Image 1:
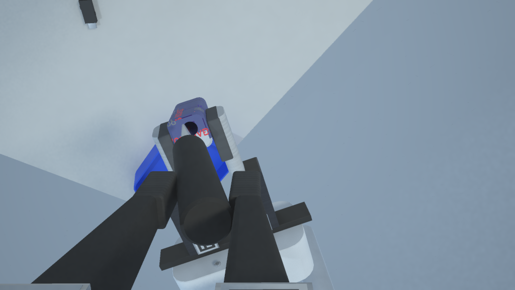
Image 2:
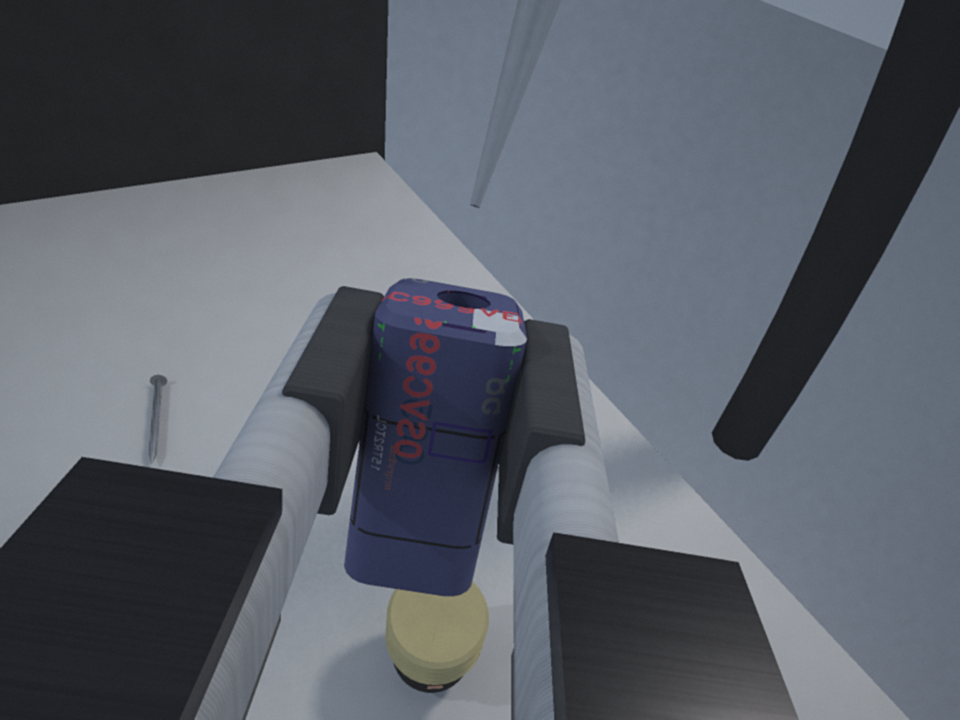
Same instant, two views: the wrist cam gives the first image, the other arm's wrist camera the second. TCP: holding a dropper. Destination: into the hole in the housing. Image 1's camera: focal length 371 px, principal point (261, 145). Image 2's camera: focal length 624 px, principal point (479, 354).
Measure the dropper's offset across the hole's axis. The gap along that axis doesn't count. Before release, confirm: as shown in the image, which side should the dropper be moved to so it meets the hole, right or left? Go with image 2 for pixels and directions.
Right
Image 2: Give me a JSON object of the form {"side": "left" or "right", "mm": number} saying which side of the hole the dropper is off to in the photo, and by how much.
{"side": "left", "mm": 1.0}
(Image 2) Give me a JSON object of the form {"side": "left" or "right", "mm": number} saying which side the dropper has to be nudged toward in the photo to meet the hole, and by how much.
{"side": "right", "mm": 1.0}
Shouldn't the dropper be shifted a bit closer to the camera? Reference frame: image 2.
Yes
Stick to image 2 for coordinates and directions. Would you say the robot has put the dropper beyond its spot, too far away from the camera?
Yes
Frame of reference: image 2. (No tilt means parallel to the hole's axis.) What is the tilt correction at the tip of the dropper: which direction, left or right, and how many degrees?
Right, 7.4°
